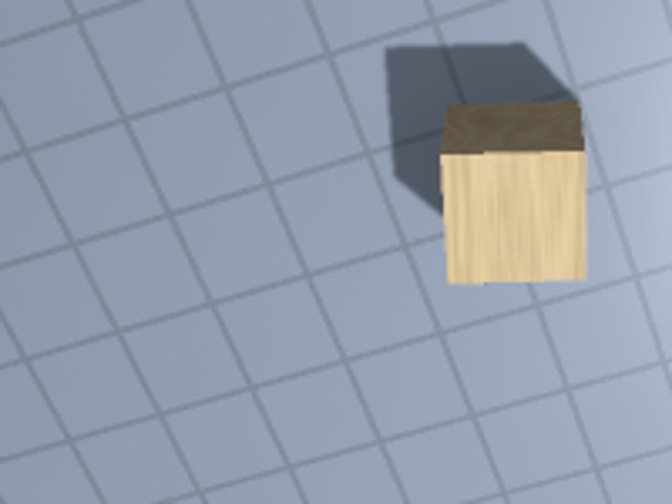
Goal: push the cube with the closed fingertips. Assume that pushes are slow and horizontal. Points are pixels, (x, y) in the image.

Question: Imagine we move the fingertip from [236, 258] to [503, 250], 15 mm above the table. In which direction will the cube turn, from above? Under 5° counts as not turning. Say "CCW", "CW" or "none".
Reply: CCW
